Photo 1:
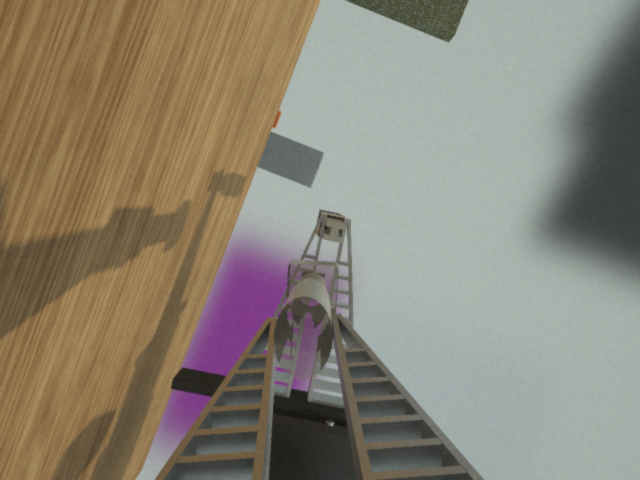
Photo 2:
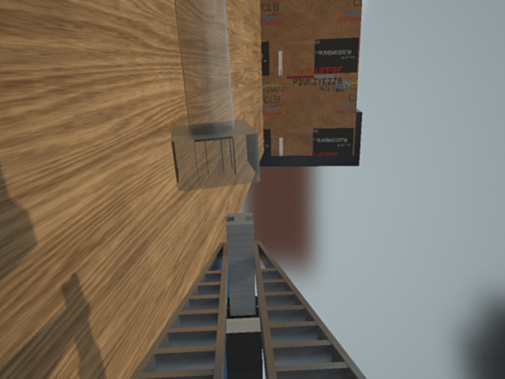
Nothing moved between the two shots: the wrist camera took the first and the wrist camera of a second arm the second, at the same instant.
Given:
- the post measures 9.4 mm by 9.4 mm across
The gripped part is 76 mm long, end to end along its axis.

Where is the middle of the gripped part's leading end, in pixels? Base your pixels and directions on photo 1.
(313, 283)
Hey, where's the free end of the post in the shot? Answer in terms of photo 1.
(334, 231)
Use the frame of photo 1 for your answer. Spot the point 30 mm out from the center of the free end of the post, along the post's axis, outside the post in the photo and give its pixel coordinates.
(338, 237)
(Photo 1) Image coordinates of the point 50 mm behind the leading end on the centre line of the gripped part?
(307, 313)
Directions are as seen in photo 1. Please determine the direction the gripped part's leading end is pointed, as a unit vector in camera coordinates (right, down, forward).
[0.02, -0.09, 1.00]
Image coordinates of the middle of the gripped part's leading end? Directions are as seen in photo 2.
(216, 174)
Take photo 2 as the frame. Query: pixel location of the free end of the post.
(239, 218)
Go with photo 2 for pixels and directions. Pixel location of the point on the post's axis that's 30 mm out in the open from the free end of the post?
(236, 133)
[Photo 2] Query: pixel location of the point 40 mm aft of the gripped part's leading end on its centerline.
(200, 8)
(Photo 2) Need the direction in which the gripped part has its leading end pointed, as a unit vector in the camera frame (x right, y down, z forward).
[0.05, 0.93, 0.36]
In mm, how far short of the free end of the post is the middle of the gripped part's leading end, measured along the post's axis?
23 mm
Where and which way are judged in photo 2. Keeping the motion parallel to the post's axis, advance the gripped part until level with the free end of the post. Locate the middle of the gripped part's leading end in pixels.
(220, 251)
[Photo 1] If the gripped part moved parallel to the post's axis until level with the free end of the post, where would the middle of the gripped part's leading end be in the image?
(312, 274)
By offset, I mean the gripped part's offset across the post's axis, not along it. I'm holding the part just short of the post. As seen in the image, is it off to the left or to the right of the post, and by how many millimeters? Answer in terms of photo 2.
To the left, 7 mm
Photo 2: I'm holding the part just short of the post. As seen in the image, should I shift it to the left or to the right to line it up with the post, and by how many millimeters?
To the right, 7 mm
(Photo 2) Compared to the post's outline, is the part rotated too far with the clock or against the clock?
against
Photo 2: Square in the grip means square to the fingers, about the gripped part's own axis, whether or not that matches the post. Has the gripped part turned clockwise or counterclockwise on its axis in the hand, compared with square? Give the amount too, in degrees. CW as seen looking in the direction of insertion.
Clockwise, 6°
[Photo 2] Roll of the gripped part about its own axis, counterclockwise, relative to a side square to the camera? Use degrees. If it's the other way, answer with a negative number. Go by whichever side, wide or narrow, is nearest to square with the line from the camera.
+4
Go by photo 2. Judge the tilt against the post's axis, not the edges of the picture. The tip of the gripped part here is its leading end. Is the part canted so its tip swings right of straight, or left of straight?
Right
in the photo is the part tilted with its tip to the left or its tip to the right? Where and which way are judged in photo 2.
right
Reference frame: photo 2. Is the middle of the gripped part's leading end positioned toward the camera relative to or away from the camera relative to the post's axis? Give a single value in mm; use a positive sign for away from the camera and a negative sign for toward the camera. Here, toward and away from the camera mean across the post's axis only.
-22
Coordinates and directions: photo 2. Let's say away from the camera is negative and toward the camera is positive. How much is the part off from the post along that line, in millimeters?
+22 mm
